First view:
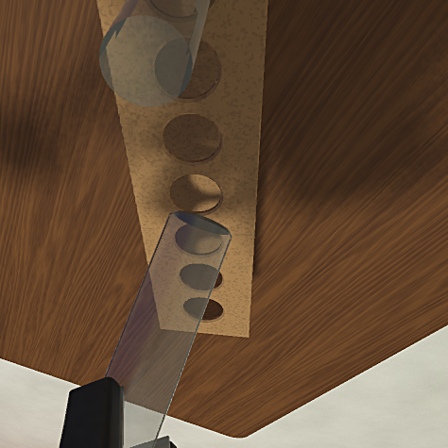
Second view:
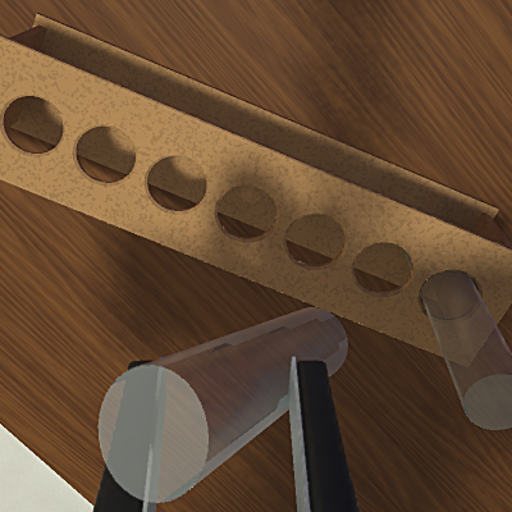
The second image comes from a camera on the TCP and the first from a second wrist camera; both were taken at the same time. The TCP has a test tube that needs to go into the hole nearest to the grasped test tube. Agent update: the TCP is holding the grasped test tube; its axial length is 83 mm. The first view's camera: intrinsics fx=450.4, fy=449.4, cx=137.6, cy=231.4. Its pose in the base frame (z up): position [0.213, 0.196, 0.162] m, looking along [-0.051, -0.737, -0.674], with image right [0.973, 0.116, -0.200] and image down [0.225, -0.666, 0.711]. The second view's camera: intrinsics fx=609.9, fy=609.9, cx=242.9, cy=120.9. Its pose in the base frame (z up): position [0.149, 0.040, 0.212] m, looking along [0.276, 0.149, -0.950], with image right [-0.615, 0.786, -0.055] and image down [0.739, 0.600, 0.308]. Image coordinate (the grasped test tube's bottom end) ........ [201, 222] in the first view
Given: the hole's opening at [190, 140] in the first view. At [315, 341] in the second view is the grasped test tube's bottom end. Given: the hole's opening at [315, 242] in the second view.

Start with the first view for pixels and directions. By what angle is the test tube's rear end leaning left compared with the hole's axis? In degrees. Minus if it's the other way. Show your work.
Tip at [201, 222]
50 mm back along its center line: [129, 410]
If it were straight, that would be at [172, 410]
The difference has a component of 43.7 px left
At about 4.69 px/mm, that's 43.7 / 4.69 = 9.3 mm
Its rear end leans asin(9.3 / 50) = 11° that way, so its tip points right
=> 11
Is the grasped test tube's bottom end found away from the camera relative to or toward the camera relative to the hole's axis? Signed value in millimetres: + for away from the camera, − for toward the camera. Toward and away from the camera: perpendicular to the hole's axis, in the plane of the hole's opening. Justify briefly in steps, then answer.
The first view: tip at [201, 222], hole at [190, 140]
The second view: tip at [315, 341], hole at [315, 242]
Let g be the gap along the axis, d the offset away from the first view's camera, and s the offset to the right in the first view
s ≈ 7.2 mm
In the first view it looks 20.0 mm out along the axis: 0.57 g + 0.82 d - 0.03 s = 20.0
In the second view it looks 25.1 mm out along the axis: 0.49 g - 0.58 d + 0.65 s = 25.1
Solving: g = 38.9 mm, d = -2.4 mm
=> -2.4
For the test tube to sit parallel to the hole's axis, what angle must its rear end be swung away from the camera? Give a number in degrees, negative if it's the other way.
-33
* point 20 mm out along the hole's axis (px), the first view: [182, 179]
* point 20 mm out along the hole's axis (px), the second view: [319, 277]
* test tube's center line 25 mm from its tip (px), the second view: [285, 358]
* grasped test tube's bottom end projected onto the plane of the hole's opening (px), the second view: [308, 262]
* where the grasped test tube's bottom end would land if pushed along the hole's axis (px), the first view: [214, 137]
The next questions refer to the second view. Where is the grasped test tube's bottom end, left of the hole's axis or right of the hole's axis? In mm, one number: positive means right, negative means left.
-2.8
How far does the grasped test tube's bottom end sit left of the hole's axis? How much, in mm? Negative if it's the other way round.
2.8
